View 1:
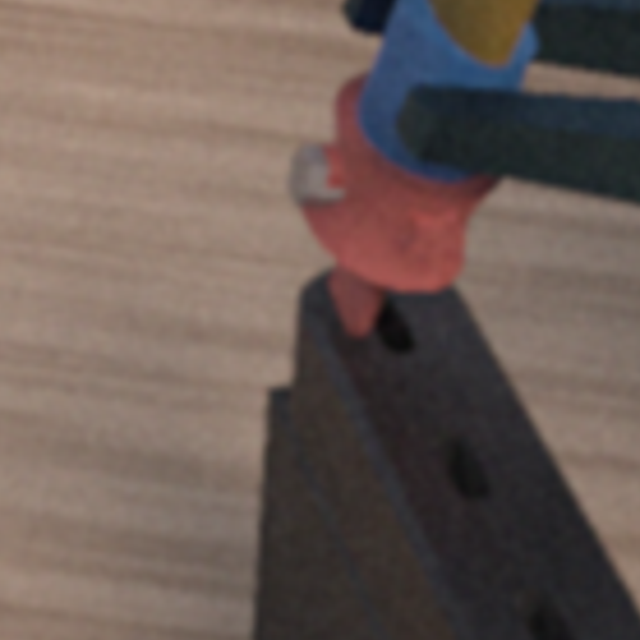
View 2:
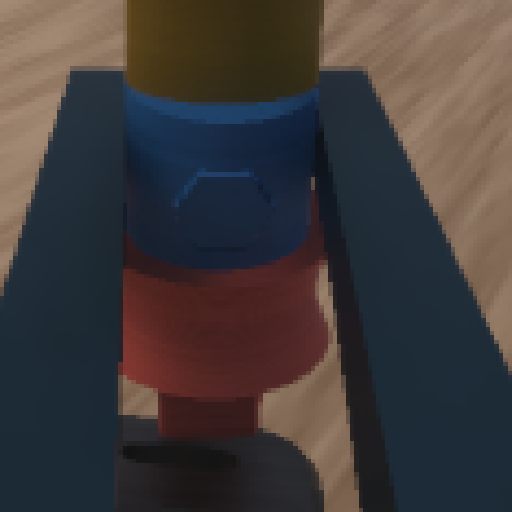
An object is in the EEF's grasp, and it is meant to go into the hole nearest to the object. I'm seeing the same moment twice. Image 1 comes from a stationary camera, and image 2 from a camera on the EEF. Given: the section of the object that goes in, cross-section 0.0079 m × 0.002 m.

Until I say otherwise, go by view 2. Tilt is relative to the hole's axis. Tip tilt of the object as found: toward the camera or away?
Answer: As found, the tip is tilted 14° away from the camera.
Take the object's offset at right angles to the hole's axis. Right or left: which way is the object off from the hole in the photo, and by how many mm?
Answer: Right, 1.8 mm
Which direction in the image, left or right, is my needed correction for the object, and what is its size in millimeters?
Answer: Left, 1.8 mm
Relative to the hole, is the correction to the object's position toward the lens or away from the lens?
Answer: Toward the lens
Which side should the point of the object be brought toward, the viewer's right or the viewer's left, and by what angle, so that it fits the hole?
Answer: The viewer's left, 5°
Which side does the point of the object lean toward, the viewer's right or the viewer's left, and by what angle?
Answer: The viewer's right, 5°
